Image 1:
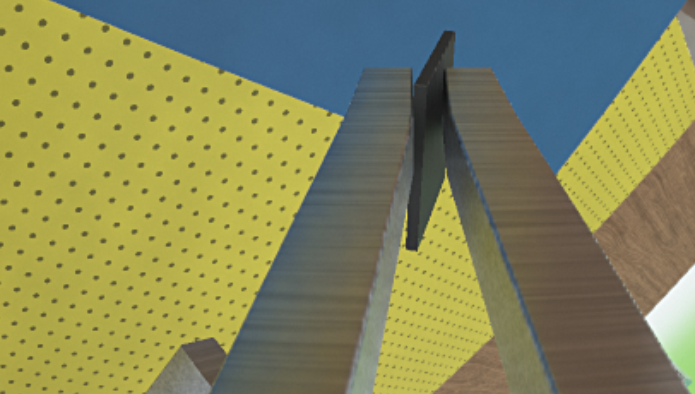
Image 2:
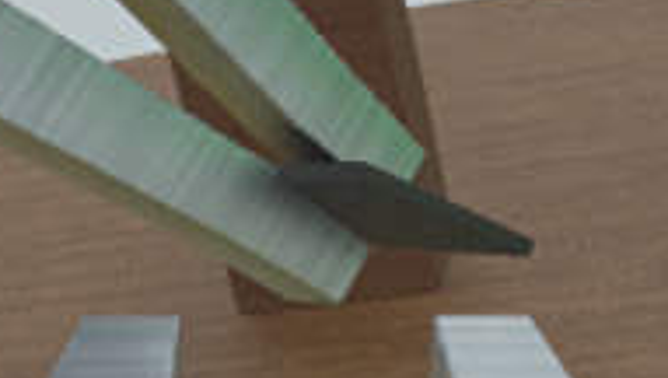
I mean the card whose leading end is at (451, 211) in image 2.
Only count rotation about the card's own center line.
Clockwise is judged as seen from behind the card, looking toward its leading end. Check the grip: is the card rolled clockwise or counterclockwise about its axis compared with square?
clockwise
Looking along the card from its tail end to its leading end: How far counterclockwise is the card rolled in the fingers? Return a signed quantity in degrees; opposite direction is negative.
-14
